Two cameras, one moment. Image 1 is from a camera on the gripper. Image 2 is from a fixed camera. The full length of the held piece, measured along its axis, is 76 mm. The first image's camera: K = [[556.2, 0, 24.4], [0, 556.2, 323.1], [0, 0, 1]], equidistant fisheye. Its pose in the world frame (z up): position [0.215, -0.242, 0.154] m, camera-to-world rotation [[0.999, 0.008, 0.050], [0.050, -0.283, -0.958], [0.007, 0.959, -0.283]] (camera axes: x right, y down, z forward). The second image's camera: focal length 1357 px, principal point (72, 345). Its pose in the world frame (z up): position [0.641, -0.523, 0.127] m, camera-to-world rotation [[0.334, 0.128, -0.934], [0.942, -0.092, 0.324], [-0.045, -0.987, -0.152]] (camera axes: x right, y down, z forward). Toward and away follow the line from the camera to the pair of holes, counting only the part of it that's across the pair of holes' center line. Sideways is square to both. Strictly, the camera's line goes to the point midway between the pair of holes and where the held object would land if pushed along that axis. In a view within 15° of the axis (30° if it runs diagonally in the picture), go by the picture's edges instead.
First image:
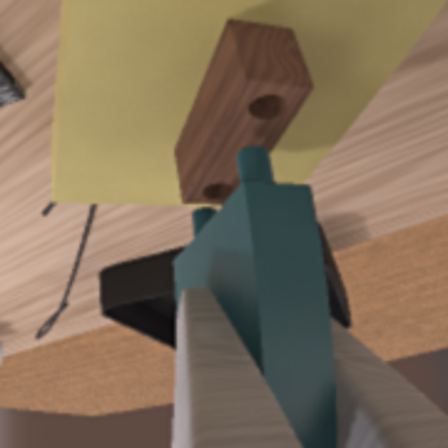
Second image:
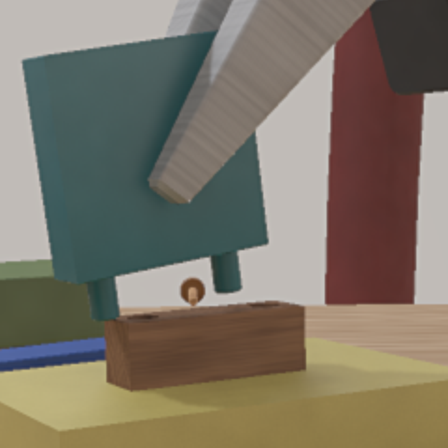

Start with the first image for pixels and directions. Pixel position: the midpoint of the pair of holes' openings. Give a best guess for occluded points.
(240, 153)

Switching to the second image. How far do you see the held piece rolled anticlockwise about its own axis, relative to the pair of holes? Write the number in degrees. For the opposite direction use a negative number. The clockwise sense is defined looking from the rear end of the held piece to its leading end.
0

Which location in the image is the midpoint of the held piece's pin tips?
(168, 304)

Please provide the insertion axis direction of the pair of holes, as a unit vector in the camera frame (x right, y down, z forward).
[0.04, 0.99, 0.15]

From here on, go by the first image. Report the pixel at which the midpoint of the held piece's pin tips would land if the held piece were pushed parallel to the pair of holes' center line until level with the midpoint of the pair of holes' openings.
(224, 176)

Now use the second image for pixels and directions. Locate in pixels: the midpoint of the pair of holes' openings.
(205, 310)

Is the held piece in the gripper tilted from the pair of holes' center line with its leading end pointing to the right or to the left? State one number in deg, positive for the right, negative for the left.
6

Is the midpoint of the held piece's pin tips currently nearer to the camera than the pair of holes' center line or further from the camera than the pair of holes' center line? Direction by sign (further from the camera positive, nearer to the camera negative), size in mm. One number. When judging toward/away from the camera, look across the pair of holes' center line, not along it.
-4.7

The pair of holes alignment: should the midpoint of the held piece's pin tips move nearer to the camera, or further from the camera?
Further

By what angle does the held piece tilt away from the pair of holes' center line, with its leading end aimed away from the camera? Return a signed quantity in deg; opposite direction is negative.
3

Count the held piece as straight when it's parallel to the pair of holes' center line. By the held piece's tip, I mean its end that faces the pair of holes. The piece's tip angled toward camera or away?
away

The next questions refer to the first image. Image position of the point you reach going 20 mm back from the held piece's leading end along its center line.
(234, 253)

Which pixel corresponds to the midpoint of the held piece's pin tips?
(226, 184)

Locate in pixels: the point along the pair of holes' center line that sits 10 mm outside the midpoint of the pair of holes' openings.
(247, 186)

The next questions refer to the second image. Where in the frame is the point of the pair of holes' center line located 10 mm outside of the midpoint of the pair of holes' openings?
(204, 277)

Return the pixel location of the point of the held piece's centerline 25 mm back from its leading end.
(157, 220)

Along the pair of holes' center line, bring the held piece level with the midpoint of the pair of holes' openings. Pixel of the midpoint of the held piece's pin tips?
(168, 314)

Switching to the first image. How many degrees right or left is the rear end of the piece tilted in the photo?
2° left.

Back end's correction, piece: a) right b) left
a
